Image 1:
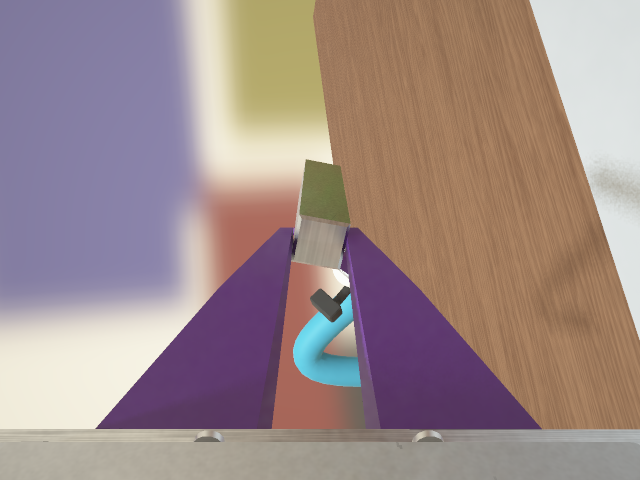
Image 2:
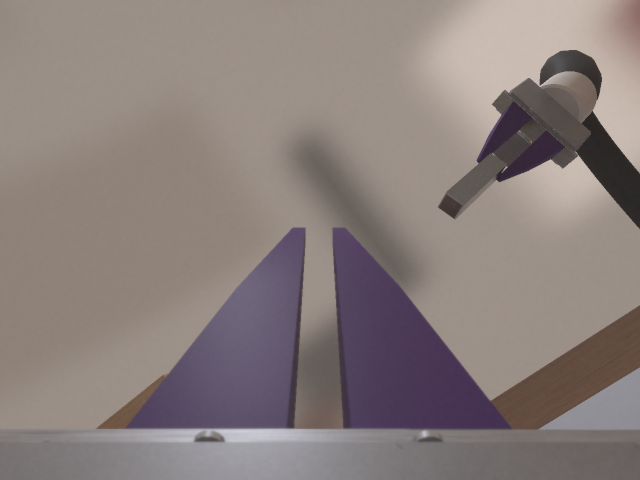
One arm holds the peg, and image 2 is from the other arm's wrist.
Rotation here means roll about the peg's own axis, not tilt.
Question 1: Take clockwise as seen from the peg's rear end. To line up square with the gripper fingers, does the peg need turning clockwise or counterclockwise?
Counterclockwise
